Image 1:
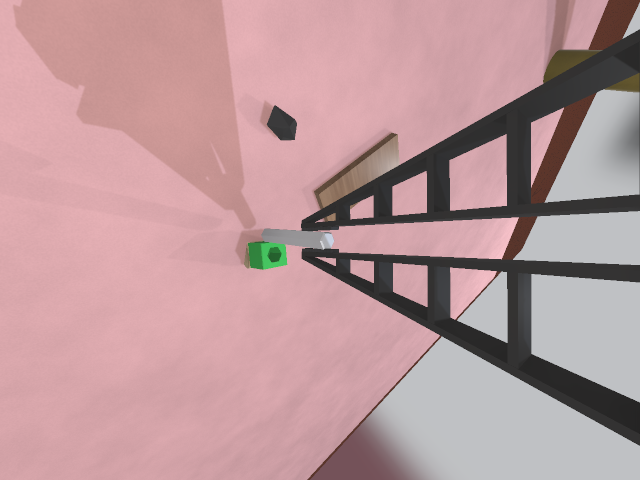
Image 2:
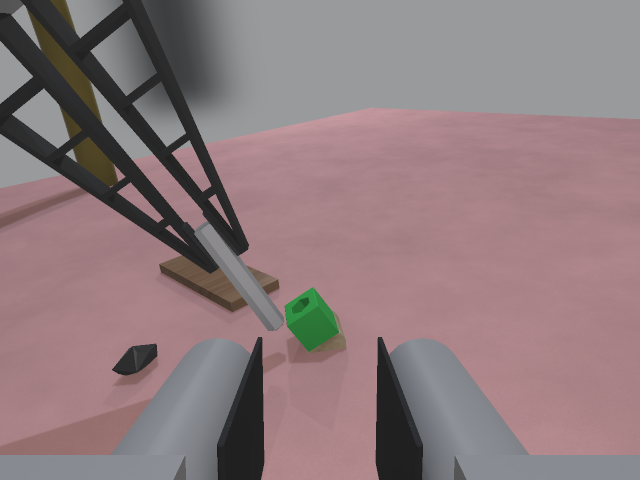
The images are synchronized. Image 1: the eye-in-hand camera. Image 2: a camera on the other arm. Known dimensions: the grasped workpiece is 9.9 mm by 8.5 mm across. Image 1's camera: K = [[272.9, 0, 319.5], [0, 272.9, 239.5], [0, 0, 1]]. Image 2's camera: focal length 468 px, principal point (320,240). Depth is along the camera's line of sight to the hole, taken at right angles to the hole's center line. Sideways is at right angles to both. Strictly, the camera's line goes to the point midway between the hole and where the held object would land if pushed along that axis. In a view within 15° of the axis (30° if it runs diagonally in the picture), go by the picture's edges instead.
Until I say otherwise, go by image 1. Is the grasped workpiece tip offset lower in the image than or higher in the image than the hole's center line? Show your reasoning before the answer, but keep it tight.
Tip at (267,235), hole at (274,254)
Gap along the axis ≈ 0.4 mm
Pushed straight in, it lands at (266,235)
Its miss has a component of 19.2 px up in the image
Scale that way ≈ 1.49 px/mm
Offset = 19.2 / 1.49 = 12.9 mm
Final answer: higher
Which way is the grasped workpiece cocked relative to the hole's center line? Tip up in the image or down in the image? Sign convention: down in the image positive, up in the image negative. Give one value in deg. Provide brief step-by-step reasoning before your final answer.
Tip at (267,235)
50 mm back along its center line: (315,239)
If it were straight, that would be at (315,233)
The difference has a component of 6.0 px down in the image
At about 1.9 px/mm, that's 6.0 / 1.9 = 3.2 mm
Its rear end leans asin(3.2 / 50) = 4° that way, so its tip points up in the image
Final answer: -4
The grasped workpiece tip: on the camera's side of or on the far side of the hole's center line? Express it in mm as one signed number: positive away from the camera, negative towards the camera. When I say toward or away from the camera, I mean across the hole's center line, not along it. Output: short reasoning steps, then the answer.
Image 1: tip at (267,235), hole at (274,254)
Image 2: tip at (277,325), hole at (300,305)
Let g be the gap along the axis, d the offset away from image 1's camera, and s the offset downward in image 1
s ≈ -12.9 mm
In image 1 it looks -6.0 mm out along the axis: 0.52 g + 0.85 d + 0.06 s = -6.0
In image 2 it looks -0.2 mm out along the axis: 0.89 g + 0.42 d - 0.17 s = -0.2
Solving: g = 0.3 mm, d = -6.3 mm
Final answer: -6.3
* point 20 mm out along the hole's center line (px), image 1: (291,255)
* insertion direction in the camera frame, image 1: [-0.65, 0.00, 0.76]
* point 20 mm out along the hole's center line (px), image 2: (275,275)
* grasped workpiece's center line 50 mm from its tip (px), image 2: (216,244)
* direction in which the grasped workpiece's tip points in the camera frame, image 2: [0.50, 0.78, 0.38]
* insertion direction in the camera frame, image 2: [0.55, 0.75, 0.37]
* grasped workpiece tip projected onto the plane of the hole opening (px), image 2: (277,325)
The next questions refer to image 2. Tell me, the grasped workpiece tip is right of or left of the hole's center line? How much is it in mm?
left, 14.4 mm
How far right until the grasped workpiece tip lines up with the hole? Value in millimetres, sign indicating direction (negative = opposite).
14.4
